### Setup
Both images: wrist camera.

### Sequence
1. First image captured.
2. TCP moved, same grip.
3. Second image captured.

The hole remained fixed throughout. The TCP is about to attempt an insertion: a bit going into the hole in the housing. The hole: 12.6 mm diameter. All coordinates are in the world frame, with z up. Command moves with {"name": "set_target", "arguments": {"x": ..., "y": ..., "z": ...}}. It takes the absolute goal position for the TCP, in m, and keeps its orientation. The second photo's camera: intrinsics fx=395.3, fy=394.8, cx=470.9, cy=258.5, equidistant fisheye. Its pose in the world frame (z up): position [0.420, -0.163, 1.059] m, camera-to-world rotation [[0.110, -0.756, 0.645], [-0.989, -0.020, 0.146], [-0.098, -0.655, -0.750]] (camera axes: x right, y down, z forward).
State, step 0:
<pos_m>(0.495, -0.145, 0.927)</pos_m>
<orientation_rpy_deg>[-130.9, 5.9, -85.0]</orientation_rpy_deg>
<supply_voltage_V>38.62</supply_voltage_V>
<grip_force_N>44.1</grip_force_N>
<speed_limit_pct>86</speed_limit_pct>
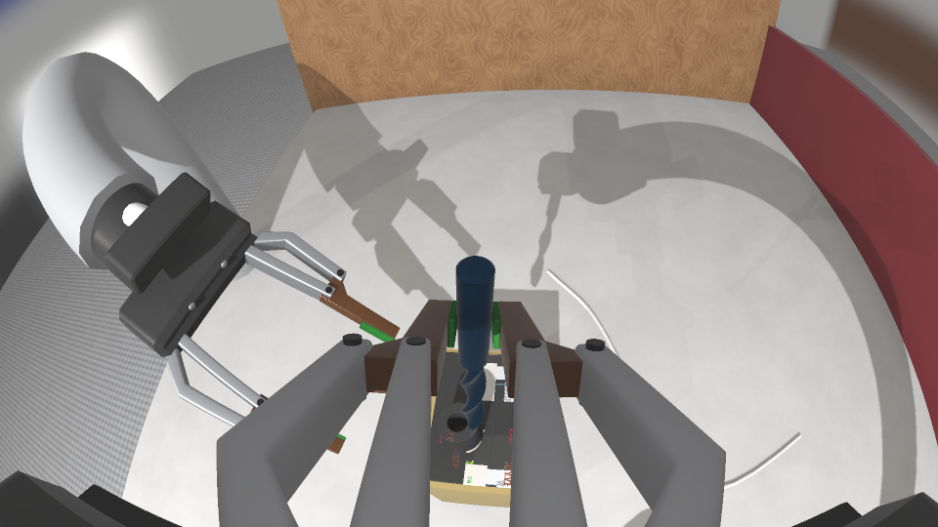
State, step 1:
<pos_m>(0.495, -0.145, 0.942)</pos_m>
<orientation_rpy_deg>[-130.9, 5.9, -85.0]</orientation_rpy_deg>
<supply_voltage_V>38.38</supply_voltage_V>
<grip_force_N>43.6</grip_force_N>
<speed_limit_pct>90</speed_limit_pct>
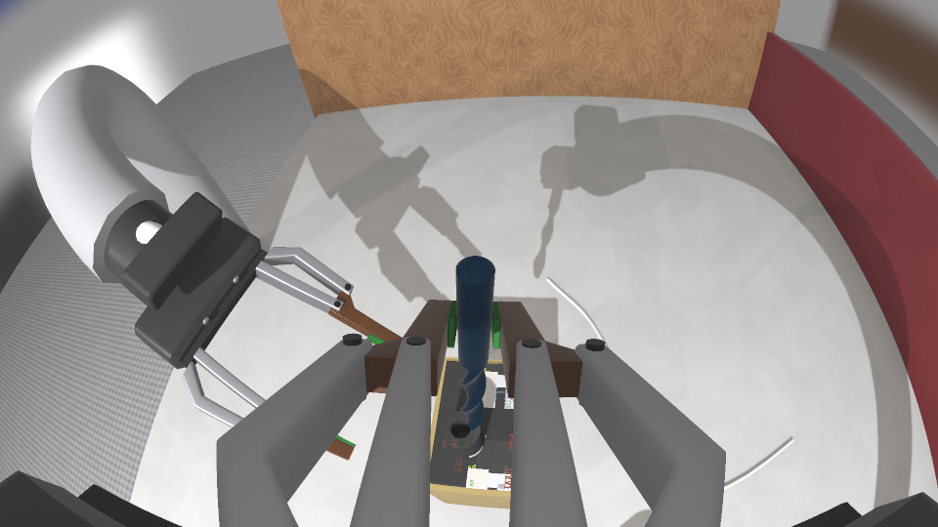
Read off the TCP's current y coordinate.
-0.145
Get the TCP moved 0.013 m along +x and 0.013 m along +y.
{"name": "set_target", "arguments": {"x": 0.508, "y": -0.132, "z": 0.942}}
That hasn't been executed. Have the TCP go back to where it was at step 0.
{"name": "set_target", "arguments": {"x": 0.495, "y": -0.145, "z": 0.927}}
